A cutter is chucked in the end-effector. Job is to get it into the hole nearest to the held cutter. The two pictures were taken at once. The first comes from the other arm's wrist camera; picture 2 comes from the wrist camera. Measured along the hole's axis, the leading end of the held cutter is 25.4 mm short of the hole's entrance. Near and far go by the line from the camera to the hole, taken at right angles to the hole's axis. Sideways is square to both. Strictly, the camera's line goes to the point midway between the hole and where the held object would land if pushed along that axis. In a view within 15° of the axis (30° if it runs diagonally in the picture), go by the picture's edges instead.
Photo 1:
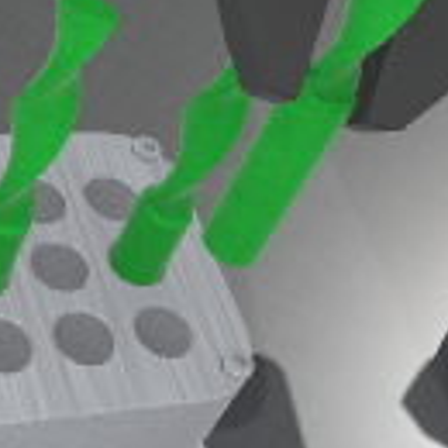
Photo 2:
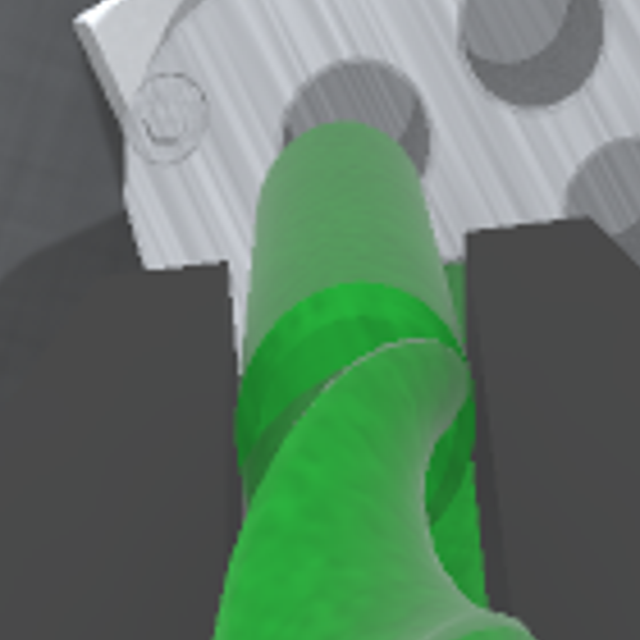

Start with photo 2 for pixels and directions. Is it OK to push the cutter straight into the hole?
No. Shift the cutter 1.6 mm to the right and 1.3 mm toward the bottom of the picture. Then guide it straight in.
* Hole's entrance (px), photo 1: (164, 329)
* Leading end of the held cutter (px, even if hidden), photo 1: (228, 245)
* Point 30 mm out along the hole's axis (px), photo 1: (231, 217)
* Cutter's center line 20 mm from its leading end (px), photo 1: (280, 160)
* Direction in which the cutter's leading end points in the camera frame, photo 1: [-0.31, 0.68, 0.66]
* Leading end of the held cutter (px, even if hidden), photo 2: (340, 212)
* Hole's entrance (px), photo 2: (356, 146)
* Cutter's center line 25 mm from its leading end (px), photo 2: (350, 345)
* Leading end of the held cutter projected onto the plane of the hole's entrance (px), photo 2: (333, 125)
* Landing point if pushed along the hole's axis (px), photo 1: (171, 339)
